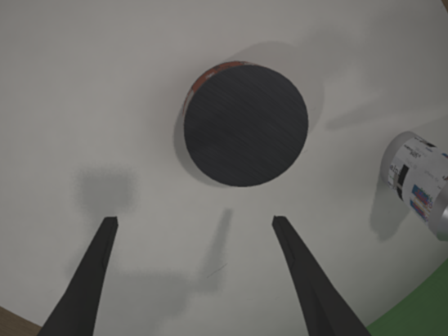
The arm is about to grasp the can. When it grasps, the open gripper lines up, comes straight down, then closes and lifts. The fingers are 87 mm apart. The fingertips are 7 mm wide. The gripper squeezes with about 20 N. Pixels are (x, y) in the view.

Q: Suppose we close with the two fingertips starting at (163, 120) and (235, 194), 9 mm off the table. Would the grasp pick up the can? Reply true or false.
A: false
